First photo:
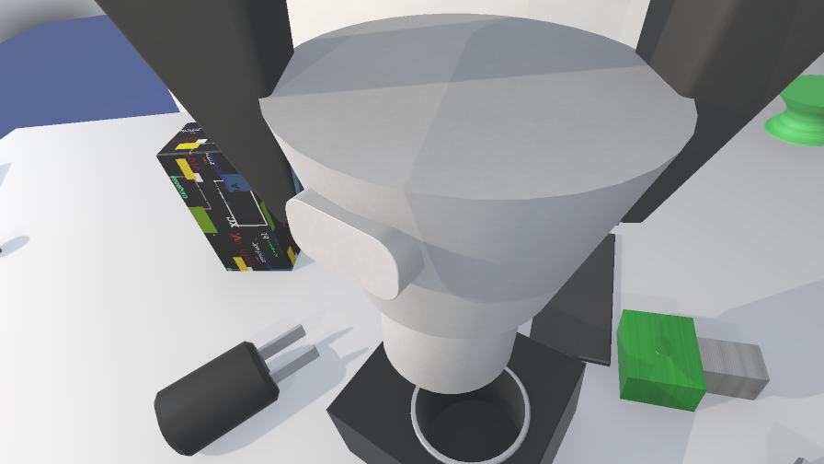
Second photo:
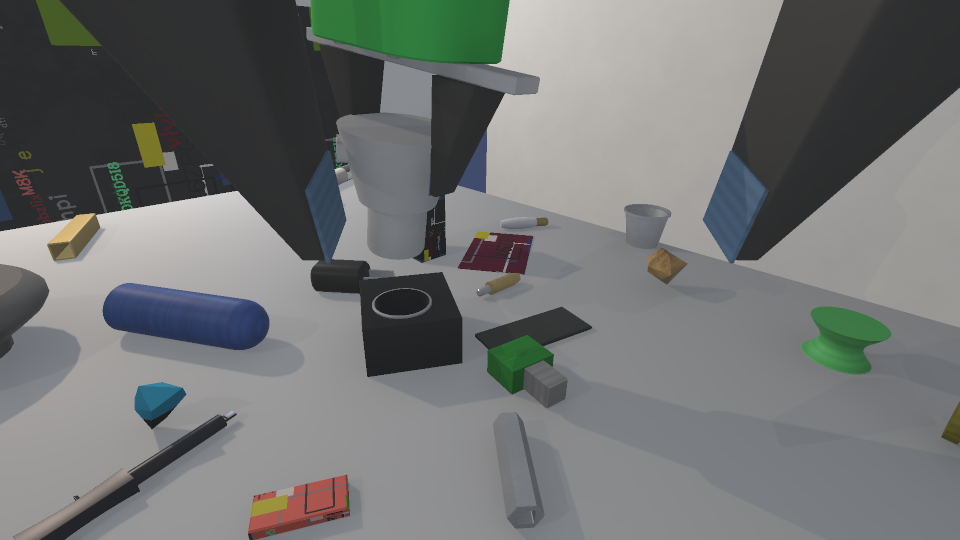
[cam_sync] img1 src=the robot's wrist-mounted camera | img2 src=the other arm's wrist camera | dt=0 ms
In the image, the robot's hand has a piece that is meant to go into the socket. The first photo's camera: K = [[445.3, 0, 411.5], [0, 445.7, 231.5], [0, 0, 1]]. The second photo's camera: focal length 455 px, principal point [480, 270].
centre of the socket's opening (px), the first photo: [469, 404]
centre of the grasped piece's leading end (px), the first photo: [446, 337]
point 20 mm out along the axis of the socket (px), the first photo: [464, 367]
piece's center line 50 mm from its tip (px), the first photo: [463, 152]
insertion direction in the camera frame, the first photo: [0.14, 0.73, 0.67]
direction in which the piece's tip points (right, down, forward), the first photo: [0.00, 0.75, 0.66]
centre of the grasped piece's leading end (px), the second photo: [396, 246]
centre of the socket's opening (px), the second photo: [402, 301]
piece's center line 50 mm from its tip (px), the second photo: [400, 154]
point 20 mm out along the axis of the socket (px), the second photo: [400, 269]
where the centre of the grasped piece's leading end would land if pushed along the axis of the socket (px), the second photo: [399, 299]
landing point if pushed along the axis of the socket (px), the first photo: [457, 402]
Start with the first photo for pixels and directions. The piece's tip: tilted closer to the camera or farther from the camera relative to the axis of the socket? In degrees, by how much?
0 deg
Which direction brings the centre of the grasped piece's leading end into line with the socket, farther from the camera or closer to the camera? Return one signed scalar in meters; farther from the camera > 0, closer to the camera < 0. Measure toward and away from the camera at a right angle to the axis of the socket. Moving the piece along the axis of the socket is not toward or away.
-0.0012
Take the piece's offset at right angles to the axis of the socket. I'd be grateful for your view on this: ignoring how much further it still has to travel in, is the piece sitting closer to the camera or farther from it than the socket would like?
farther
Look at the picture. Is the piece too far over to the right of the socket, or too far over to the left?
left
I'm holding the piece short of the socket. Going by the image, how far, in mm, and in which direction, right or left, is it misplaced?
3.3 mm, left
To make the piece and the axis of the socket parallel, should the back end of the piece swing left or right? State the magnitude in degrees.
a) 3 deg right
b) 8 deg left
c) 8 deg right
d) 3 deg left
b
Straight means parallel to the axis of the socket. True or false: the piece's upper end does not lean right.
false
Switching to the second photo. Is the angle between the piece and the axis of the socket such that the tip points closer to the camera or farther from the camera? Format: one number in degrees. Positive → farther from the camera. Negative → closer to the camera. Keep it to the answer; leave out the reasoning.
6
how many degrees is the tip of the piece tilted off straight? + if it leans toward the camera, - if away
-6°
